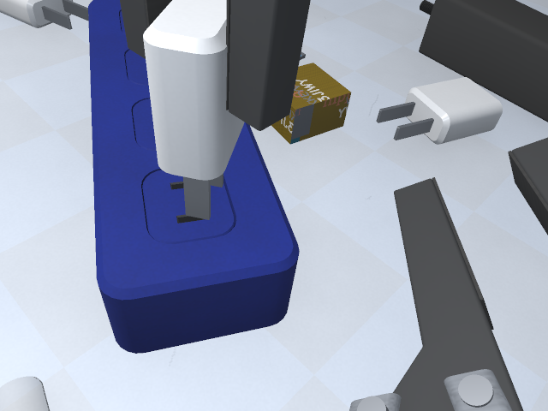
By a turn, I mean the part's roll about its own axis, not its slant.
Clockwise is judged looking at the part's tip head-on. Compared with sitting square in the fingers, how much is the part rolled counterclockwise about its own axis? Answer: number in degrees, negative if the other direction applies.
-31
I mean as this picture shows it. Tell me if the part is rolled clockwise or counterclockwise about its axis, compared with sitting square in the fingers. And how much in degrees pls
counterclockwise, 31°
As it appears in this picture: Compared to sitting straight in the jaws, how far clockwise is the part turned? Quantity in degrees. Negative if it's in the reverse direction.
-31
